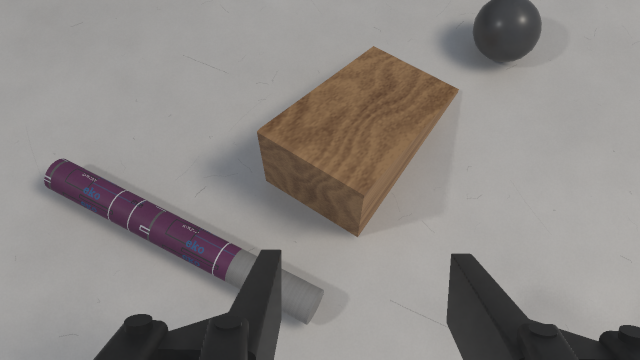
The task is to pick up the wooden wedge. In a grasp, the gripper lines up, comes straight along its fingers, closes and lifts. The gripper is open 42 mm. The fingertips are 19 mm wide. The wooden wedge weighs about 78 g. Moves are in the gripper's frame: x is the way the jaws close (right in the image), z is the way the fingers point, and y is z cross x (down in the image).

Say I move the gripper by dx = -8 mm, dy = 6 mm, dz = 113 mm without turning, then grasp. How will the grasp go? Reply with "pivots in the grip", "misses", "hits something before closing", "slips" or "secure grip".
hits something before closing

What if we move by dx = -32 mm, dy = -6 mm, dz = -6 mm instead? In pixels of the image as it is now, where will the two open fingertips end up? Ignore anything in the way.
[147, 270] and [323, 274]

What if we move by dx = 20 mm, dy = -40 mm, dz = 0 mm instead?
[367, 129] and [545, 132]

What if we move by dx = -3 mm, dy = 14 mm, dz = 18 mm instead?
[277, 303] and [422, 306]

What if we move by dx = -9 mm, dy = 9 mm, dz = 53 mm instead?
[269, 248] and [389, 250]

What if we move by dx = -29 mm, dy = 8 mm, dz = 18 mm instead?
[185, 285] and [331, 288]

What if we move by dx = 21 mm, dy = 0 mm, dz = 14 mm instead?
[362, 266] and [514, 269]
